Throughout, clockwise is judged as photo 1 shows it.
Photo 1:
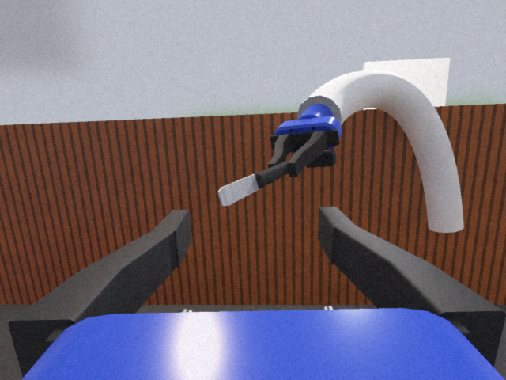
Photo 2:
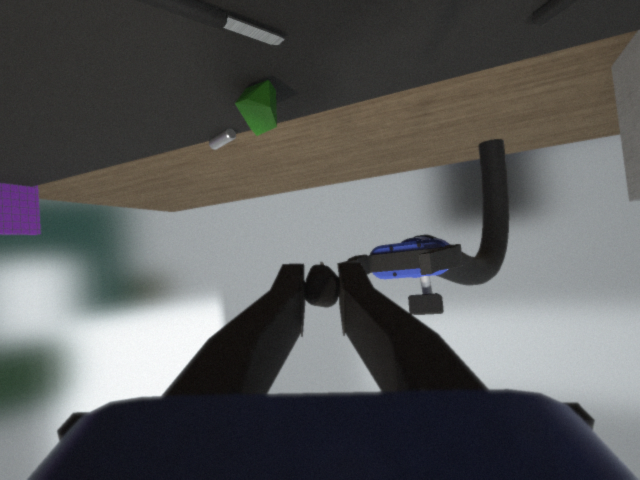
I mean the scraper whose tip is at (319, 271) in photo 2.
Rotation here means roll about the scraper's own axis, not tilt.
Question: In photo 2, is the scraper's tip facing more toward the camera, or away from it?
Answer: Away

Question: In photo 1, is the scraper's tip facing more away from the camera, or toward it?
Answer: Toward

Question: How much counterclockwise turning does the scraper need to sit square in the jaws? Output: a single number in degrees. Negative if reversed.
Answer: -10
